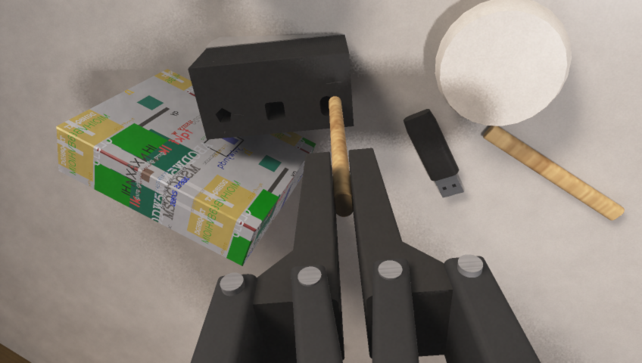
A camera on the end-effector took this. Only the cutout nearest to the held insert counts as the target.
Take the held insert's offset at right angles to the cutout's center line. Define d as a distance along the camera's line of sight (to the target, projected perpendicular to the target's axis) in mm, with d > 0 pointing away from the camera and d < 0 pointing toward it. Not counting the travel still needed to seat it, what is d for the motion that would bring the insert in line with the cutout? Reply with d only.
1
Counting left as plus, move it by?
4 mm
